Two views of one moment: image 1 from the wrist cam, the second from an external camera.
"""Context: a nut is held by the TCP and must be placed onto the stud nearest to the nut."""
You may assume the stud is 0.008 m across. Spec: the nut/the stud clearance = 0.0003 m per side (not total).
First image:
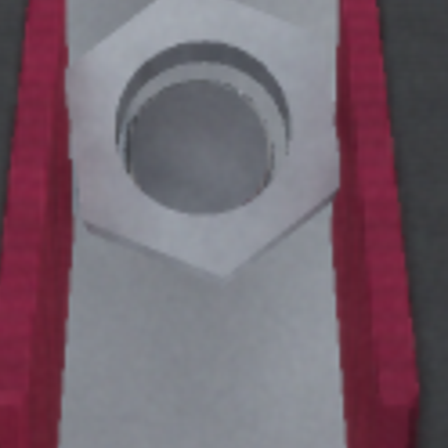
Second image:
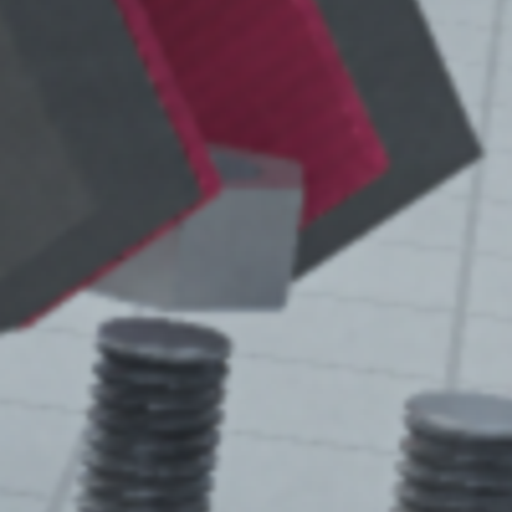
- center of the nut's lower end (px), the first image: (202, 145)
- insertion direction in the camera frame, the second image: [-0.09, 0.92, 0.39]
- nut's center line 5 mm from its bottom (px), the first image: (202, 132)
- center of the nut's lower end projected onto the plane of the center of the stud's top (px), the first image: (202, 151)
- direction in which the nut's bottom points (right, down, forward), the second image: [-0.09, 0.92, 0.39]
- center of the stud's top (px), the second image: (165, 332)
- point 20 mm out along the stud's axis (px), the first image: (198, 97)
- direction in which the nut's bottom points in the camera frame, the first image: [0.00, 0.13, 0.99]
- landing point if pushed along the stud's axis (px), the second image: (163, 333)
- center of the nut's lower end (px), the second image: (169, 285)
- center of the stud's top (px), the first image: (199, 151)
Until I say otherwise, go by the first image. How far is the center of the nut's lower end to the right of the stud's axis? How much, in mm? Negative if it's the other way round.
0
